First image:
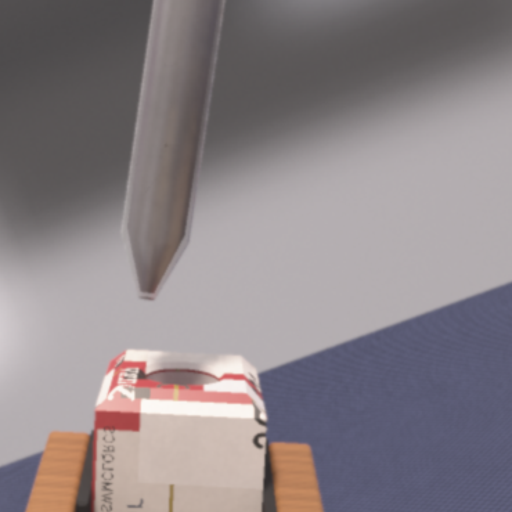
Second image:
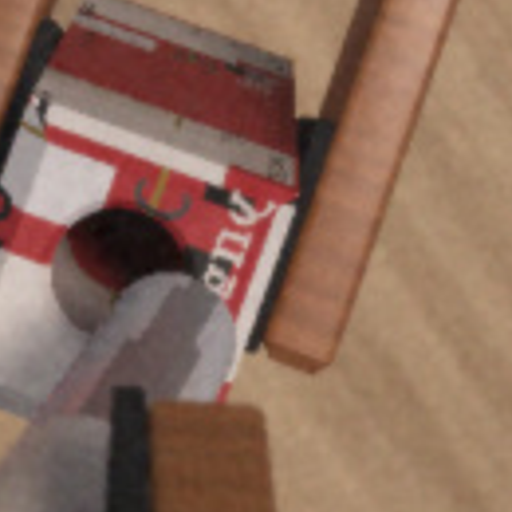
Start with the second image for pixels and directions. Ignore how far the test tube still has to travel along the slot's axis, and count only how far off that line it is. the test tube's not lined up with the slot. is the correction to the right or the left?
to the left

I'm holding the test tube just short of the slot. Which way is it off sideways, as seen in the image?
Right.

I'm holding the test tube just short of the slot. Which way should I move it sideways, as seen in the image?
Left.

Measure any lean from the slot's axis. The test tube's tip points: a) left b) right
b
